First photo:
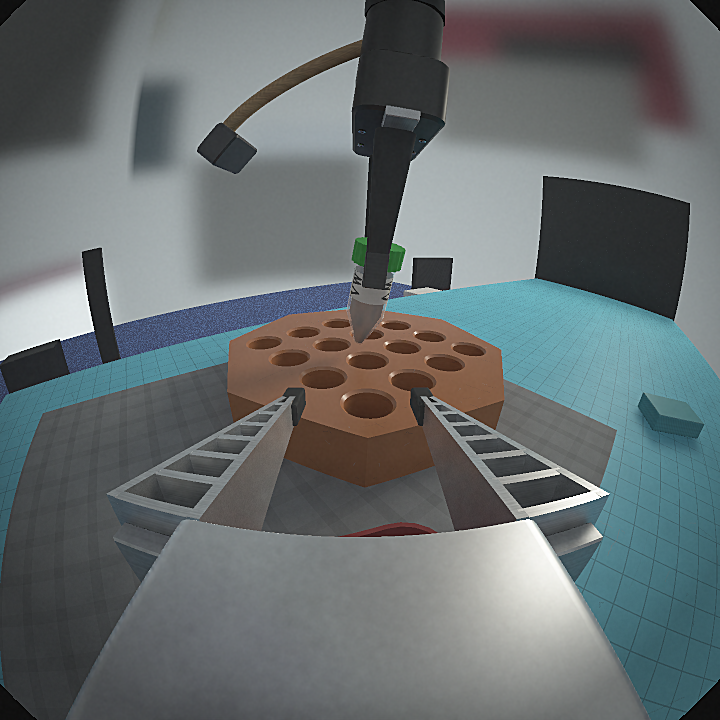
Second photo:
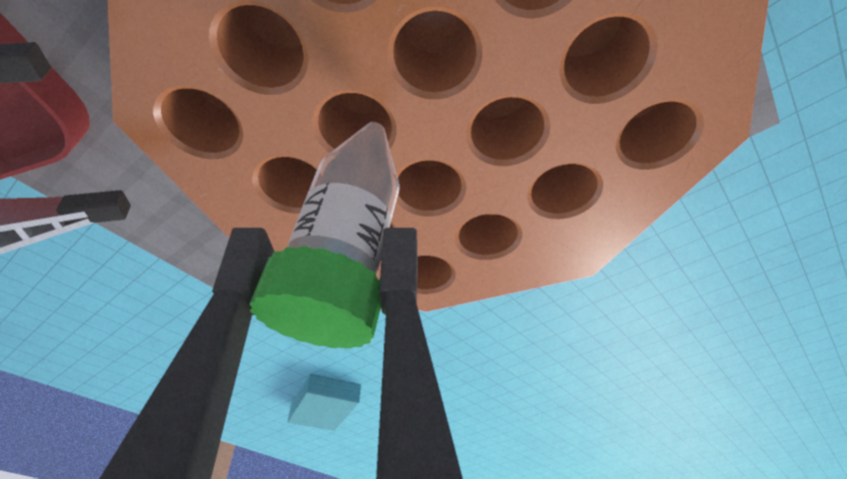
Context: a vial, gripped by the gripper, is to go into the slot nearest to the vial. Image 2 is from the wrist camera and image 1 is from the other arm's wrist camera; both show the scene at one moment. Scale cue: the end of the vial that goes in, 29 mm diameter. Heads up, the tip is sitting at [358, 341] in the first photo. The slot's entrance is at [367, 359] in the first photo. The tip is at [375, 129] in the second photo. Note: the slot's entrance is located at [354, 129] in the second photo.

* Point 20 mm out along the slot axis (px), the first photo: [368, 336]
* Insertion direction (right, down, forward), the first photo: [-0.03, 0.92, 0.40]
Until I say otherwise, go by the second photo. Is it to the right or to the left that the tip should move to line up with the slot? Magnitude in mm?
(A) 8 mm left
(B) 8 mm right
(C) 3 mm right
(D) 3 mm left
A
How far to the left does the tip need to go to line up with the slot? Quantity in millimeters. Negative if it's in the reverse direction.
8
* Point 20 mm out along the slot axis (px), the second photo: [349, 158]
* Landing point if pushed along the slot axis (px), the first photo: [358, 354]
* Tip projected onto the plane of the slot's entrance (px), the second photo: [377, 113]
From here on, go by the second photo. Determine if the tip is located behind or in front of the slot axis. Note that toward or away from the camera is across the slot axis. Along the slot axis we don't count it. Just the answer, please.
In front
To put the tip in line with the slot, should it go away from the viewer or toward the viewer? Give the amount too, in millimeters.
9 mm away
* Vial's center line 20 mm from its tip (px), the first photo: [363, 320]
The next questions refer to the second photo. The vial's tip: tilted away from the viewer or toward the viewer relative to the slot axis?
Toward
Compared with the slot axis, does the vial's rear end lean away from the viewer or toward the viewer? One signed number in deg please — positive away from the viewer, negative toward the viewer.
11
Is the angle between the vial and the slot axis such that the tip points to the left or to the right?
Right
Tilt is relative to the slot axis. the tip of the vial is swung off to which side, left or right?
right
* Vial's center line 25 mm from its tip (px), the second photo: [359, 178]
